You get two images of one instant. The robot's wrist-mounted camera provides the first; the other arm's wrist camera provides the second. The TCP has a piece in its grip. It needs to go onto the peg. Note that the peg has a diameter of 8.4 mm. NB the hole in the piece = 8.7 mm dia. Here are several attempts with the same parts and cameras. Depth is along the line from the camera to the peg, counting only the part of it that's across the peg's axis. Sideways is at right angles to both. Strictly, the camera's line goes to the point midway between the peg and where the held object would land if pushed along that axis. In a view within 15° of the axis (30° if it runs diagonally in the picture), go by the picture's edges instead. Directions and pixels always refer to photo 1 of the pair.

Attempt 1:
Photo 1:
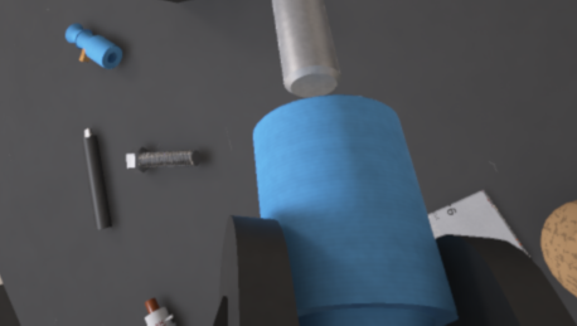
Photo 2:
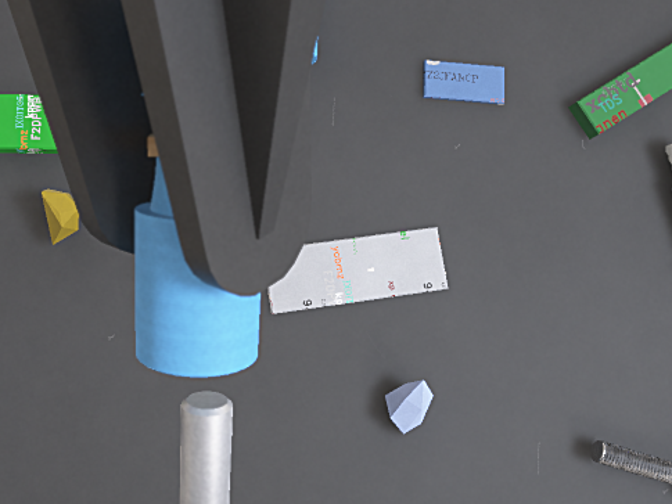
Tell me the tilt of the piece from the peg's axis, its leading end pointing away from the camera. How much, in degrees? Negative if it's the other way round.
0
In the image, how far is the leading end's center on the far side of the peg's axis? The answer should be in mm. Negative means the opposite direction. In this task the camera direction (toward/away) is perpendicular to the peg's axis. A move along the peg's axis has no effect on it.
-3.4
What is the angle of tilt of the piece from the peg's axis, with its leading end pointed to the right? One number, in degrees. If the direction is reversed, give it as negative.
0
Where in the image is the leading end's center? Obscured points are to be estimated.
(323, 130)

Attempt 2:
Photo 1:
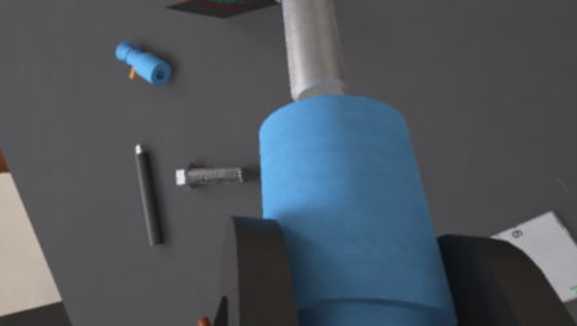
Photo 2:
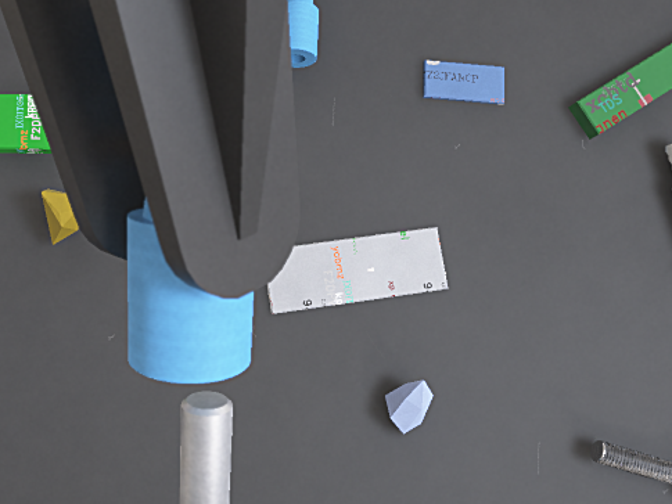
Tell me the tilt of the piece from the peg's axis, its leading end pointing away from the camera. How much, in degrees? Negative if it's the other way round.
0
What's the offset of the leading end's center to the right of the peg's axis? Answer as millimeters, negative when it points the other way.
+0.7
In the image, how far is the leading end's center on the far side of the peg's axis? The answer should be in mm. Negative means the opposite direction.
-4.1
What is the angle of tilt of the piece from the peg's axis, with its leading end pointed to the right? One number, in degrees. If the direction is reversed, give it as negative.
0
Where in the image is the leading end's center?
(330, 132)

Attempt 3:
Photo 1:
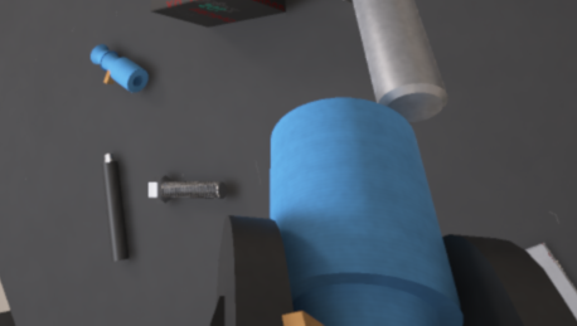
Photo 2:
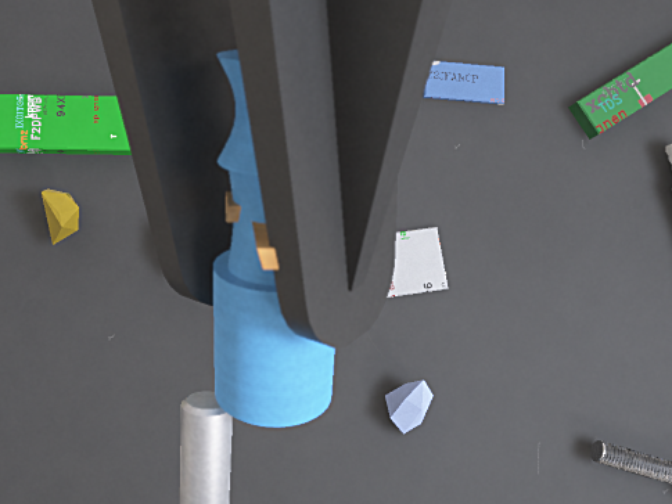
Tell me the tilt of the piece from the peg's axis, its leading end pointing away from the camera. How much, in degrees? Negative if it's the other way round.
+9
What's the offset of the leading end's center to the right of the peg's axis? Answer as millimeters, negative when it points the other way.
-10.0
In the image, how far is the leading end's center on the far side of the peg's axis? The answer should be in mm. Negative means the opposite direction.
+3.7
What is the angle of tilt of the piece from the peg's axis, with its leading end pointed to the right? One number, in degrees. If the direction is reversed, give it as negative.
+1
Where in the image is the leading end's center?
(340, 143)

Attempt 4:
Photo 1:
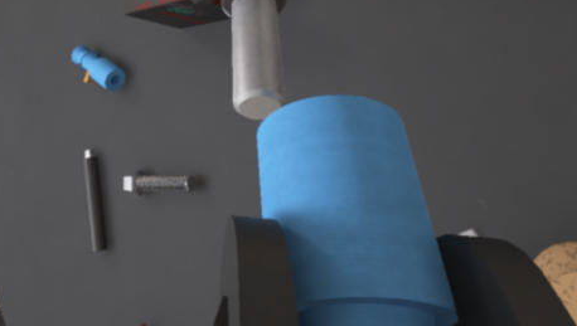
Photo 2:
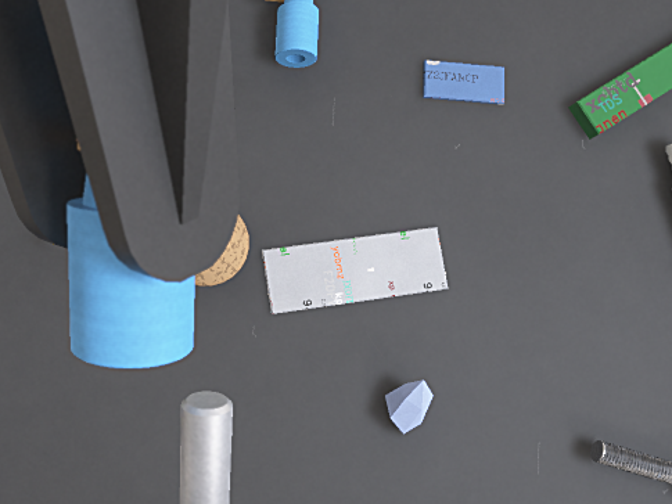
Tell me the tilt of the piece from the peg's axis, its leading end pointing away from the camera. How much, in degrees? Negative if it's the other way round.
-1
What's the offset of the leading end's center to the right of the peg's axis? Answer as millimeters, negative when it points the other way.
+9.4
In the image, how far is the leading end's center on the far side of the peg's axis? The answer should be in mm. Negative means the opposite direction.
-7.4
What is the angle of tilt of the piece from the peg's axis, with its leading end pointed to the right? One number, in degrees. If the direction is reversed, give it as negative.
-1
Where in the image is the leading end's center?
(327, 132)

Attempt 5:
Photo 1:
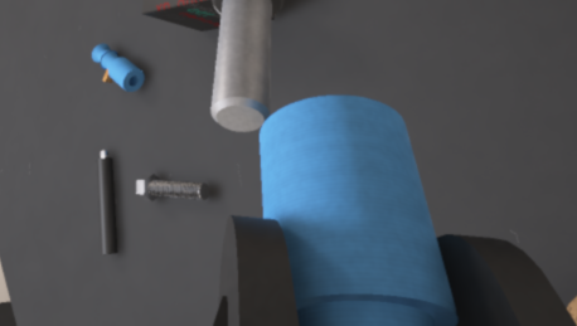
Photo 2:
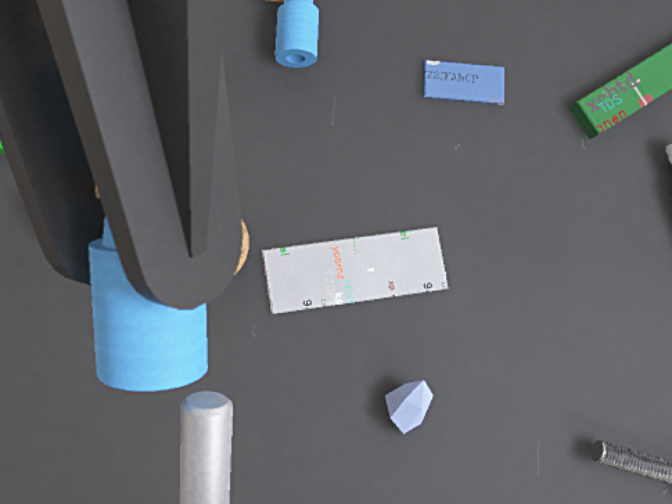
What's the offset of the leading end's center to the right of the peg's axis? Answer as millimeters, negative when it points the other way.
+12.2
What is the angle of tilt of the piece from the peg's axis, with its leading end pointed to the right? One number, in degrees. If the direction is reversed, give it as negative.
-4
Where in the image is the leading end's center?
(330, 133)

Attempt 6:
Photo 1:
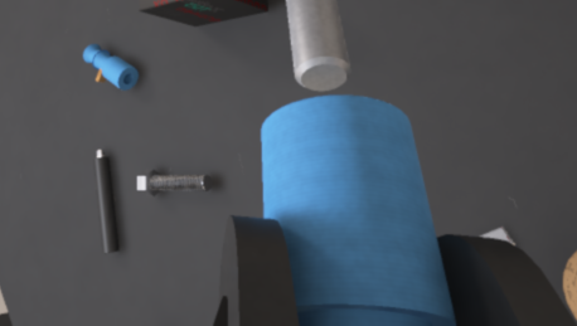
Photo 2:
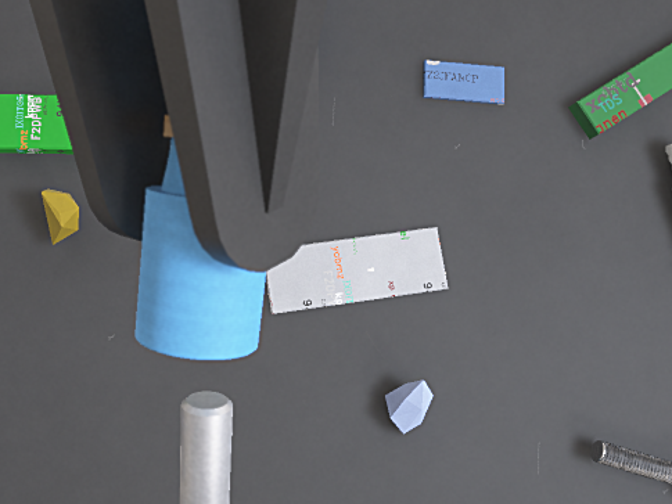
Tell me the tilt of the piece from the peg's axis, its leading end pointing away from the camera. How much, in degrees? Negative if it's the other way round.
-5
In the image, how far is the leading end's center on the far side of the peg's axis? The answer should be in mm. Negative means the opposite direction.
-3.7
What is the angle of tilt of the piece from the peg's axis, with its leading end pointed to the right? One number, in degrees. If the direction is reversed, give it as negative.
+2
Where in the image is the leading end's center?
(333, 129)
